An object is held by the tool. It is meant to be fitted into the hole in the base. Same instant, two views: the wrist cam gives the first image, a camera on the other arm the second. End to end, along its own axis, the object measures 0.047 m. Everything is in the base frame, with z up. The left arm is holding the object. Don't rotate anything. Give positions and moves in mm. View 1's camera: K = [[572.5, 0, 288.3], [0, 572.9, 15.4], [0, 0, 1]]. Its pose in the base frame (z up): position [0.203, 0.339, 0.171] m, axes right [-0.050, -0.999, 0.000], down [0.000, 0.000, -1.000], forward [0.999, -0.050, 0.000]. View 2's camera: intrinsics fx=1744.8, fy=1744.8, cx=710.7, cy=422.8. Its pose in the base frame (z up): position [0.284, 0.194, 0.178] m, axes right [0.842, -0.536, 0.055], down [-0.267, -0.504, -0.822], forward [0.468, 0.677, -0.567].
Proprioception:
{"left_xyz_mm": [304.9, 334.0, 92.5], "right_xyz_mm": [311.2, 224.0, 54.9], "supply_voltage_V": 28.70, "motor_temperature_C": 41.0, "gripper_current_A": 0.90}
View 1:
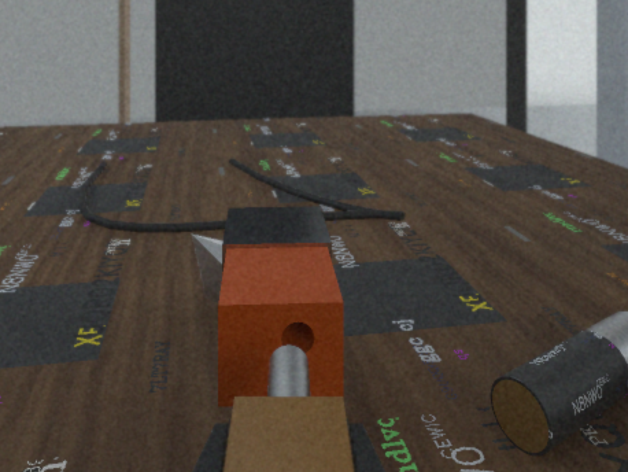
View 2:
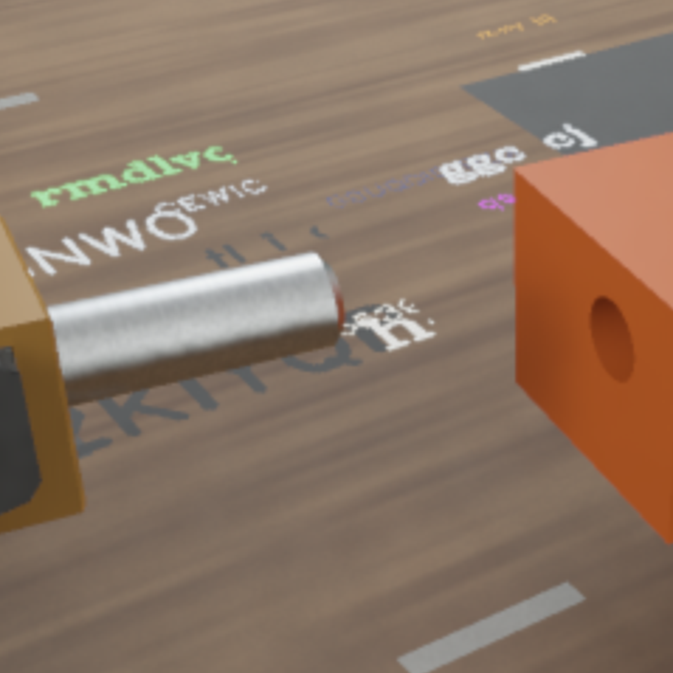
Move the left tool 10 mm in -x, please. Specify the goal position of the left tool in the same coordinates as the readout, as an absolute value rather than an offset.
[294.9, 334.0, 92.5]
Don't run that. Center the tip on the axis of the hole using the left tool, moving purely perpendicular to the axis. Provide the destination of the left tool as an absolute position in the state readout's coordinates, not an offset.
[304.9, 330.0, 81.7]
